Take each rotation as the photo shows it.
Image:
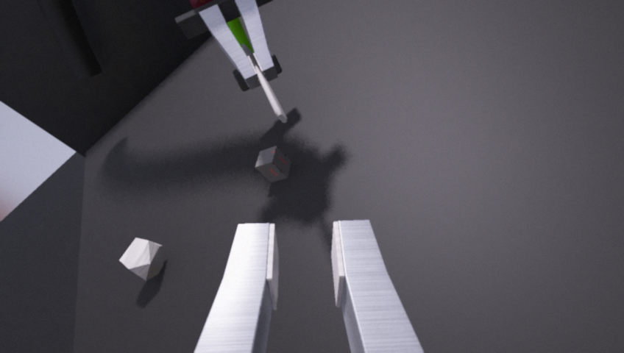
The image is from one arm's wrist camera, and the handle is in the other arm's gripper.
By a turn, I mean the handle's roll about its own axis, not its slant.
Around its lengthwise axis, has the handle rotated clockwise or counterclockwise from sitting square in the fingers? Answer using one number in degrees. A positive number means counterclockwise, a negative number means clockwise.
13.1
